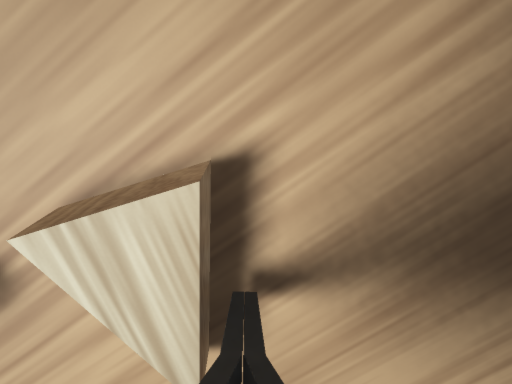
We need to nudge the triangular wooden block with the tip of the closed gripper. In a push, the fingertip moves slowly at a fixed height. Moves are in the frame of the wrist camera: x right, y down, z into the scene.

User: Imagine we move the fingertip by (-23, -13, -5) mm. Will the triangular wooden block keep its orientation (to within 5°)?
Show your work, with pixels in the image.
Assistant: The push goes from (244, 305) to (177, 273).
In the image, it goes mostly left.
The center of mass is at (151, 265).
The push's line passes through the center of mass.
Pushing left, through the center of mass, slides it with almost no turn.
Answer: Yes

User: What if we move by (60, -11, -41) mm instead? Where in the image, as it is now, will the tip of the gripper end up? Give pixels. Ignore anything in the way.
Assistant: (495, 323)
